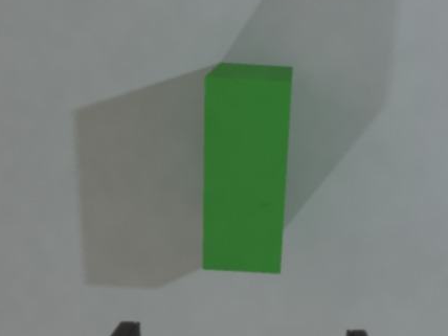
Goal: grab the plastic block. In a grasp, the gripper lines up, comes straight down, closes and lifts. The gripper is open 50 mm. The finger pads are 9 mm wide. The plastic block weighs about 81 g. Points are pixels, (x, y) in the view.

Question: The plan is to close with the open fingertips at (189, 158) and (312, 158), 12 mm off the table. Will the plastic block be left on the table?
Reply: No
